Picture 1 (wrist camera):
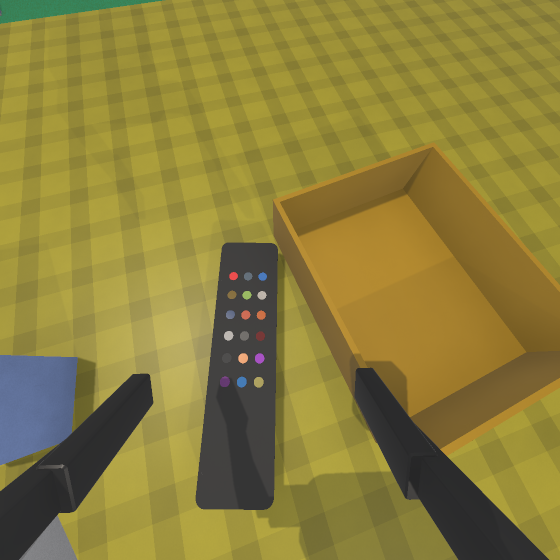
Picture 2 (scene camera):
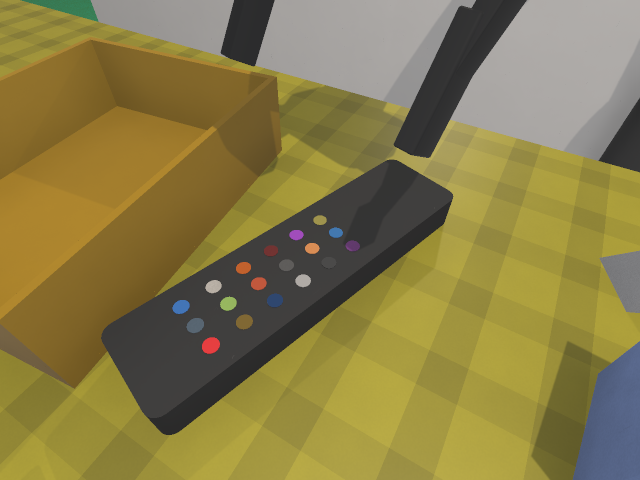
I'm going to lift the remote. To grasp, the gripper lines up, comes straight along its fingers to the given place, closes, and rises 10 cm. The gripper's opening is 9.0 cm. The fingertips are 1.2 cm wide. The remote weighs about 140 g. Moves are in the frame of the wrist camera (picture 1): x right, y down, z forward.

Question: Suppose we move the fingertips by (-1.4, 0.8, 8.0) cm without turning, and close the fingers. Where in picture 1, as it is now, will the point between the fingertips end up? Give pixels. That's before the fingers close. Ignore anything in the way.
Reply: (247, 350)

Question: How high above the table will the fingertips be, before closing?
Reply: 0.8 cm

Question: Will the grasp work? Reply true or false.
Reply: true

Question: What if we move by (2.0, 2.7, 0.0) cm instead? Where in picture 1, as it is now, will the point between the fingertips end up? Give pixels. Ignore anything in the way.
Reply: (300, 446)

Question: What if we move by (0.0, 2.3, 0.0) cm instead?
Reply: (254, 437)
